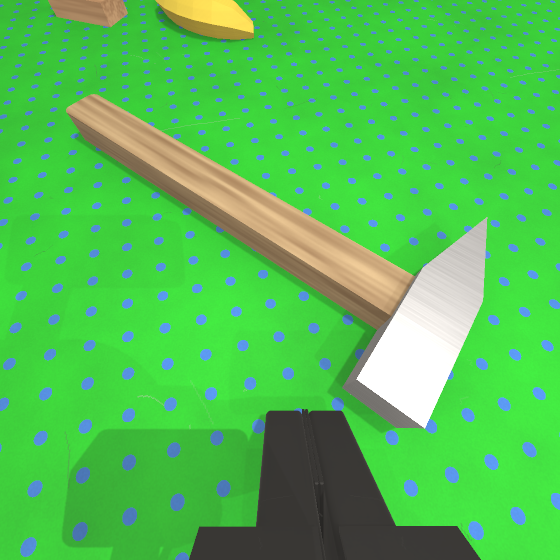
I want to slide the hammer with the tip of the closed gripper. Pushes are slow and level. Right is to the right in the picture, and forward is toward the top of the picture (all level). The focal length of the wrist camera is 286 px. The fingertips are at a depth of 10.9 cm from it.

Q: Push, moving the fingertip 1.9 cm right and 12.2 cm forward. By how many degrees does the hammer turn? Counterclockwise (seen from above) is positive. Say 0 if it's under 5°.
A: -43
